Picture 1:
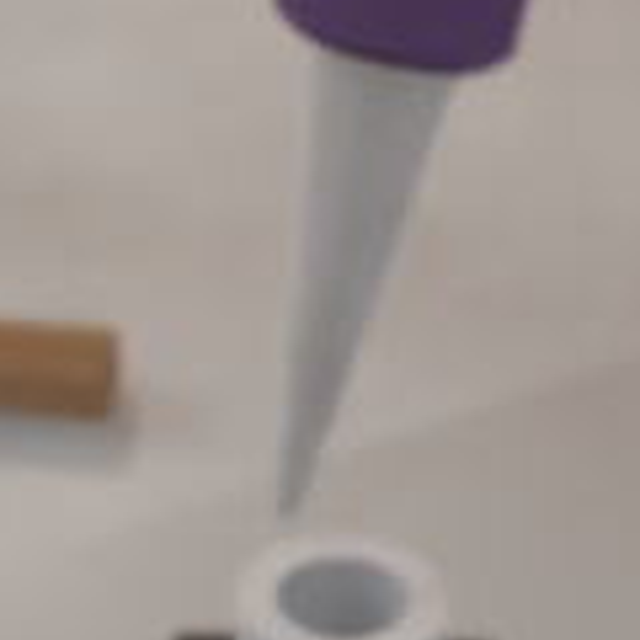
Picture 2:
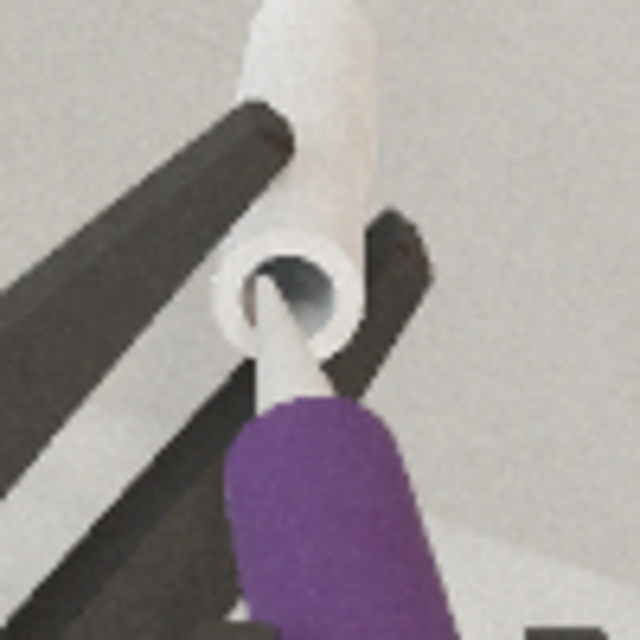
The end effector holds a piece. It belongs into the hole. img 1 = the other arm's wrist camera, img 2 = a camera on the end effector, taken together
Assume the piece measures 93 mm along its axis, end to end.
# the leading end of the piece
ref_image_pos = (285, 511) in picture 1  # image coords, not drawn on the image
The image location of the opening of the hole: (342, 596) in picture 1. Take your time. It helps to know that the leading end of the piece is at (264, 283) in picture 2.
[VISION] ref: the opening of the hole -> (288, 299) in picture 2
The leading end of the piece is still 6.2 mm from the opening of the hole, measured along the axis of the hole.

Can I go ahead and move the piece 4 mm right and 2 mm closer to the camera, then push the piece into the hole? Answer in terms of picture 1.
No. Swing the piece's rear end 10° left and 3° closer to the camera, pivoting on its tip. Then make that move, and push it straight in.
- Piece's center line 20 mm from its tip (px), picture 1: (341, 260)
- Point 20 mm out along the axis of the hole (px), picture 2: (280, 379)
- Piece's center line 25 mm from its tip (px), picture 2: (295, 406)
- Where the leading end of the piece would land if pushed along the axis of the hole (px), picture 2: (267, 261)
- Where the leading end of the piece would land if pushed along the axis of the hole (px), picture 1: (283, 580)
